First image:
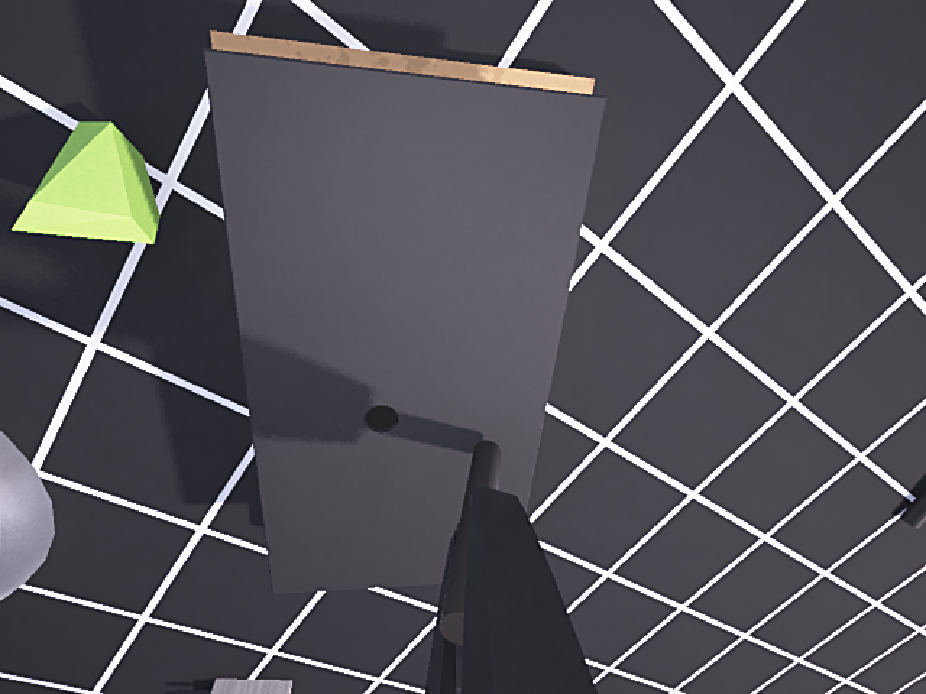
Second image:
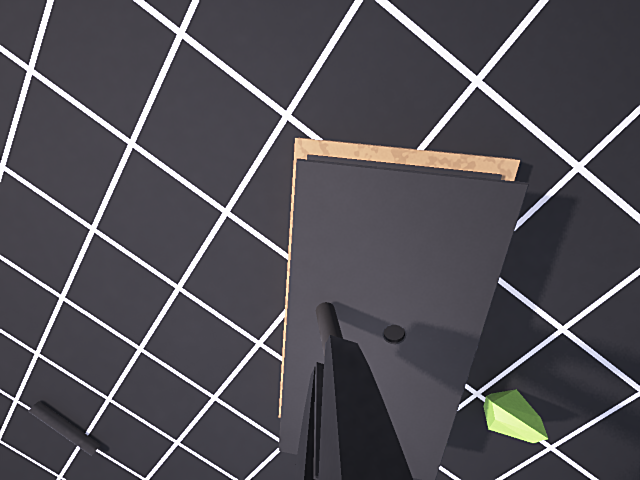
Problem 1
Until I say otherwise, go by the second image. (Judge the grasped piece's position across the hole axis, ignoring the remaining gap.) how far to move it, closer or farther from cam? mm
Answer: farther, 8.8 mm

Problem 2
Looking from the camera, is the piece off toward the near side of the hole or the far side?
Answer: Near side

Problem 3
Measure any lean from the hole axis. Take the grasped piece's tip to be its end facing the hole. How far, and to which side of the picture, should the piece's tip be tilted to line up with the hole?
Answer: 15.0° to the right

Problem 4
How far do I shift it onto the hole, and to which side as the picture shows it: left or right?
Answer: 21.1 mm to the right

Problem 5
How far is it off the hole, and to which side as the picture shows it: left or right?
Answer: 21.1 mm to the left

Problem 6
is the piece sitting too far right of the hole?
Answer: no

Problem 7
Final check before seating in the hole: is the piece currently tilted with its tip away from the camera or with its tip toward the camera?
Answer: It is tilted with its tip 6.0° toward the camera.

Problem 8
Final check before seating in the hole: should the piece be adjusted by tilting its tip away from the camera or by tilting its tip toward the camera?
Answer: It should be adjusted by tilting its tip 6.0° away from the camera.

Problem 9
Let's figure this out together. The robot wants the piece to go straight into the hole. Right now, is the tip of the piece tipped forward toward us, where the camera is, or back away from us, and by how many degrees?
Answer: Forward toward us, 6.0 degrees.
